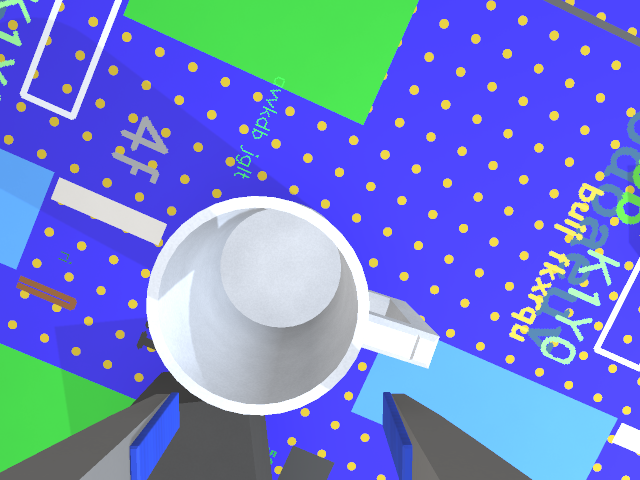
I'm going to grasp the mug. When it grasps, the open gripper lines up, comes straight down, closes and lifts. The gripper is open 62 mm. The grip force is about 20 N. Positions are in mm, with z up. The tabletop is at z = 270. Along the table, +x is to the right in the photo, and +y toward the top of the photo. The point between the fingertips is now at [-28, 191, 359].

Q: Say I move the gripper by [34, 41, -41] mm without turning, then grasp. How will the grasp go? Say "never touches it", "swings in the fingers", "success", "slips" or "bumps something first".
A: success
